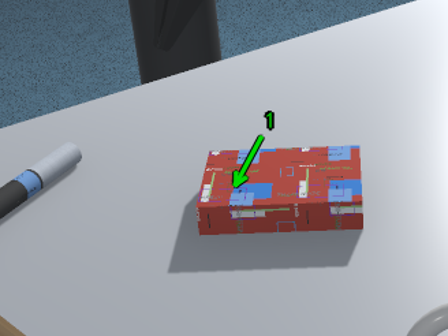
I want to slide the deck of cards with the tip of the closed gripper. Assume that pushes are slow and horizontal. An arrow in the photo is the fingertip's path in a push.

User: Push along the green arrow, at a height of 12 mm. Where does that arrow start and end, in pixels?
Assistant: From (261, 137) to (235, 184)

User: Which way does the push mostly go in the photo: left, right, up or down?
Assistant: down

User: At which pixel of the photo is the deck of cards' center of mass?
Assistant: (282, 188)

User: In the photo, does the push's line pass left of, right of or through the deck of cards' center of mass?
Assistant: Left of it

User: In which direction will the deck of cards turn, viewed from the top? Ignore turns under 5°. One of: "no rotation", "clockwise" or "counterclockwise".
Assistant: counterclockwise
